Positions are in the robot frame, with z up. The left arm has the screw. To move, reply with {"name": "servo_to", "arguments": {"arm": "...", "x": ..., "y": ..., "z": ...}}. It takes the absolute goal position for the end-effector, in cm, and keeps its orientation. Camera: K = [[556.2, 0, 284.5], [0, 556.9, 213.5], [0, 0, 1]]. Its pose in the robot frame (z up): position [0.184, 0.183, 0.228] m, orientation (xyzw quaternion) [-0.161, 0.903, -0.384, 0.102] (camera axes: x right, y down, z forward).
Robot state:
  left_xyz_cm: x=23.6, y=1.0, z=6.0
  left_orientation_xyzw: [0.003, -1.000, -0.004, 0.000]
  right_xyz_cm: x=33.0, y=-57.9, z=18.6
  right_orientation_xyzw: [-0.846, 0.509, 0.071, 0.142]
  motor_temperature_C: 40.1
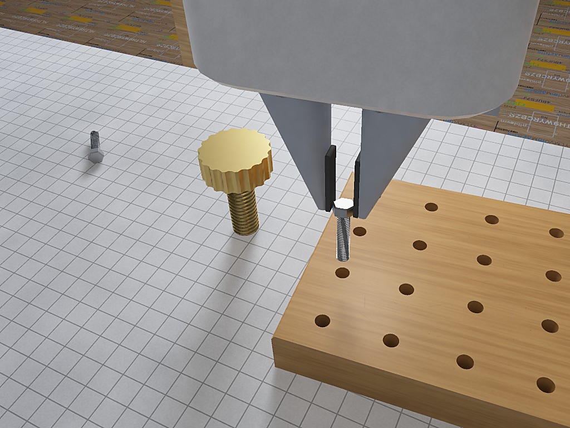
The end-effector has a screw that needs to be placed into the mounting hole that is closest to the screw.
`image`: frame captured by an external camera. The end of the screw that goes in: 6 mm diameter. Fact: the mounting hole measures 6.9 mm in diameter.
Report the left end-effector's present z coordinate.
6.0
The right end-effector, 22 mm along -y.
{"name": "servo_to", "arguments": {"arm": "right", "x": 33.0, "y": -60.1, "z": 18.6}}
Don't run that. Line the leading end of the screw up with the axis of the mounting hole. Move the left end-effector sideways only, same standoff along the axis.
{"name": "servo_to", "arguments": {"arm": "left", "x": 23.6, "y": 1.0, "z": 6.0}}
